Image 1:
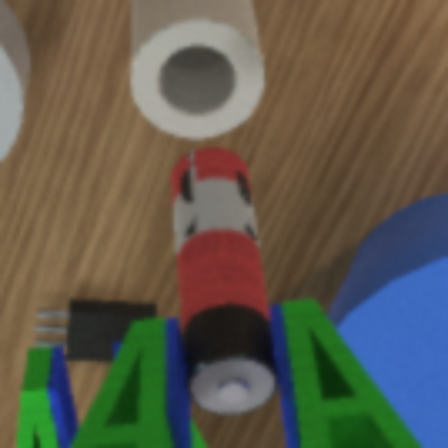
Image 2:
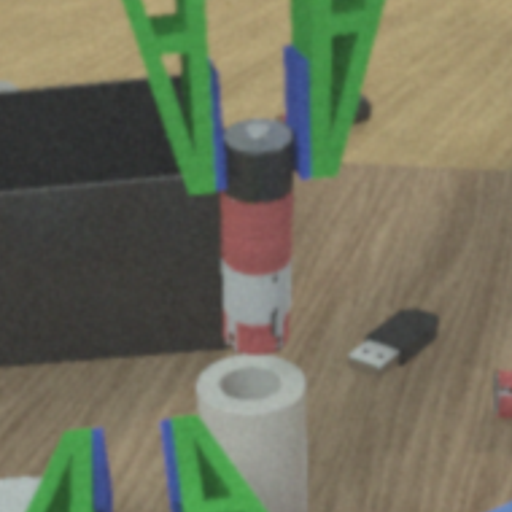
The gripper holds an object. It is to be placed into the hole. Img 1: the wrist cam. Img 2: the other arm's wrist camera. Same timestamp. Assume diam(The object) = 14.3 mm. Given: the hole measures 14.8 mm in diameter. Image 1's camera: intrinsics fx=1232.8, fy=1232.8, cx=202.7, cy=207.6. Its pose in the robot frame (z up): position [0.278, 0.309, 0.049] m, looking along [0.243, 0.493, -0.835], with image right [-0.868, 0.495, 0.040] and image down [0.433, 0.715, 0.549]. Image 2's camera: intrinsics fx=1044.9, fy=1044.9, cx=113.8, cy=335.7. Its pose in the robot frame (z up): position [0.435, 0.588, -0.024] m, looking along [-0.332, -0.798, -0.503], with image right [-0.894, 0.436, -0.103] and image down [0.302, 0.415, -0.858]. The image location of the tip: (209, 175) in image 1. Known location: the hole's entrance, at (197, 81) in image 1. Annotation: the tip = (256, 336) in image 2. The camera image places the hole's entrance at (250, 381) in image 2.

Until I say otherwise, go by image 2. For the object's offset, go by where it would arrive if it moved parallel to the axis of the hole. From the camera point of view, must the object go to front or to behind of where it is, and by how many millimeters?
To behind, 10 mm
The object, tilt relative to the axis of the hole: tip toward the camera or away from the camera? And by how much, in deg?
Away, 9 degrees
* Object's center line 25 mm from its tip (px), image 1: (220, 271)
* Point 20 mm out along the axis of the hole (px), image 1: (201, 133)
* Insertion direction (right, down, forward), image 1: [-0.04, -0.55, 0.84]
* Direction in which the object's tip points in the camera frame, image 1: [-0.07, -0.67, 0.74]
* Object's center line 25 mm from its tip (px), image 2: (257, 243)
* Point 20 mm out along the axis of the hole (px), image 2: (247, 308)
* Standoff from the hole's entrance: 18 mm
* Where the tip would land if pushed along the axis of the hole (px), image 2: (259, 405)
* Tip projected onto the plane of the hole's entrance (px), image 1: (205, 126)
